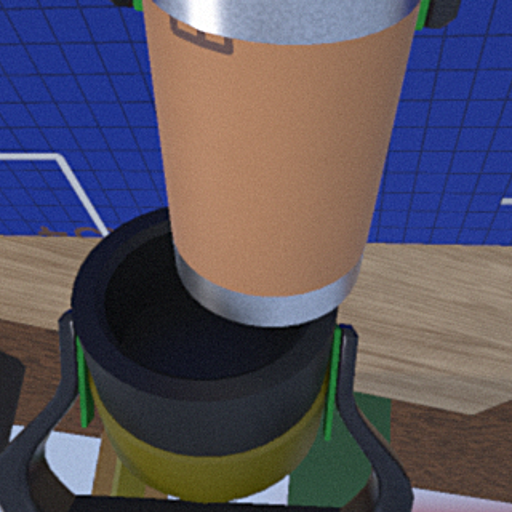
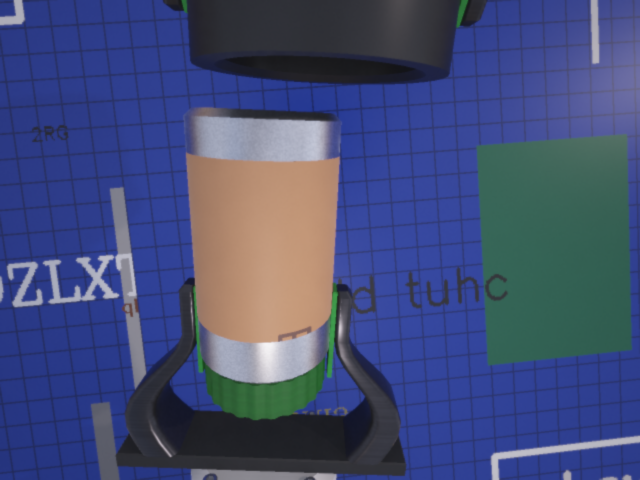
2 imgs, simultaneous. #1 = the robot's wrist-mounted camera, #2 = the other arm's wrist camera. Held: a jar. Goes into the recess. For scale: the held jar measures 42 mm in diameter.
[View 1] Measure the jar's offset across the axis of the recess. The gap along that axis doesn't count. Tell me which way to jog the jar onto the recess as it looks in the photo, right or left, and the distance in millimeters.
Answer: Left, 14.7 millimeters
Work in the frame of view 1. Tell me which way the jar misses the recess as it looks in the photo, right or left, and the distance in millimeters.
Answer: Right, 14.7 millimeters
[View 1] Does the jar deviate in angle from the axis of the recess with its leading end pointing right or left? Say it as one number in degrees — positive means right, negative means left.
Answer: 0
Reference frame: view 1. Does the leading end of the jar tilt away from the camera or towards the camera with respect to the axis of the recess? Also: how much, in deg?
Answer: 0 deg
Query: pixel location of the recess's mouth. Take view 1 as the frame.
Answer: (206,289)
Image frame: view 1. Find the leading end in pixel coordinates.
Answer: (268,261)
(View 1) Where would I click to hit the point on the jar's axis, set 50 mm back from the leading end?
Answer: (279,37)
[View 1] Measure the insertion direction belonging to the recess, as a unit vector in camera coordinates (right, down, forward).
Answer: [-0.05, 0.56, 0.83]
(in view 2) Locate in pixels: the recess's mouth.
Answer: (320,72)
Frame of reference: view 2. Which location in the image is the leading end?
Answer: (264,110)
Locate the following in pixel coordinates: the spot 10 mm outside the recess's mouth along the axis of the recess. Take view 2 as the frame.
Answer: (318,112)
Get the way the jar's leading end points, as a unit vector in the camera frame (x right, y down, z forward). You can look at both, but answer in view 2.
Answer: [0.04, -0.95, -0.31]
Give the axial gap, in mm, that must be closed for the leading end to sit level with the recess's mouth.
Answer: 10.2 mm
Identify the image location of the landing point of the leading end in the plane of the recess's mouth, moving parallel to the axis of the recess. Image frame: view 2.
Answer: (264,70)
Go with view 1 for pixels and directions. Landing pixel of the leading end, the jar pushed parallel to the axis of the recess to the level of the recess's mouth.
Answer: (266,291)
